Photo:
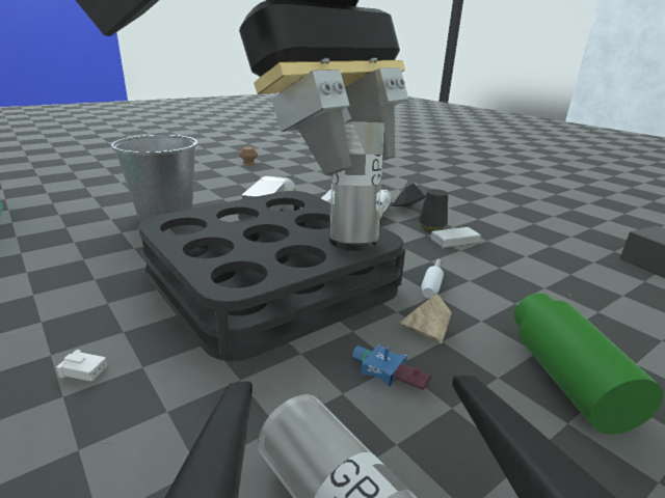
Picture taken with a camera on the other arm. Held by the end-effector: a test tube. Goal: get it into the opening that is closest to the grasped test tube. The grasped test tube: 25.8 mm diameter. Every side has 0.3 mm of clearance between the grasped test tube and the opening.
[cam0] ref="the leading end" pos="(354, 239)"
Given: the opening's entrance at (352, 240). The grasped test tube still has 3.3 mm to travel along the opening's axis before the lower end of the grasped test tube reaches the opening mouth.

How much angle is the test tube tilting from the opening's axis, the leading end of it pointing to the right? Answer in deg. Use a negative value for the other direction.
1.8

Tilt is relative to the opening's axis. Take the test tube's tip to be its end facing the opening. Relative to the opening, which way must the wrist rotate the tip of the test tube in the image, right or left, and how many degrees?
Left, 1.8 degrees

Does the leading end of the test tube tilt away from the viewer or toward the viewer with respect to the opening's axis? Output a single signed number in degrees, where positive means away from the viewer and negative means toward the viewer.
-12.1

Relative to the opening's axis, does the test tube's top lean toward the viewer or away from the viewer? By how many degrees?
Away, 12.1°

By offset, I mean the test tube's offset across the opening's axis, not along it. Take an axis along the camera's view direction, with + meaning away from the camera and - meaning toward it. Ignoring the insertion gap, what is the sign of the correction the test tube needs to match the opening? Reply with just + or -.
+

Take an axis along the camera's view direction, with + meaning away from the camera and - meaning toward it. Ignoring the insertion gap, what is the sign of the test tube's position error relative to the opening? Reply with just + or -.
-
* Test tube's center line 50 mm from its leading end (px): (357, 143)
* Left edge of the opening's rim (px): (329, 239)
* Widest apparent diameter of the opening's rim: 48 px
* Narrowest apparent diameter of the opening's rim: 19 px
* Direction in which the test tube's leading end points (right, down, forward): [-0.02, 0.97, 0.26]
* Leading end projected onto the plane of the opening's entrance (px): (353, 245)
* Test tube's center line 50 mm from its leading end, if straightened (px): (360, 145)
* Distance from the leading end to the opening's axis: 5.9 mm
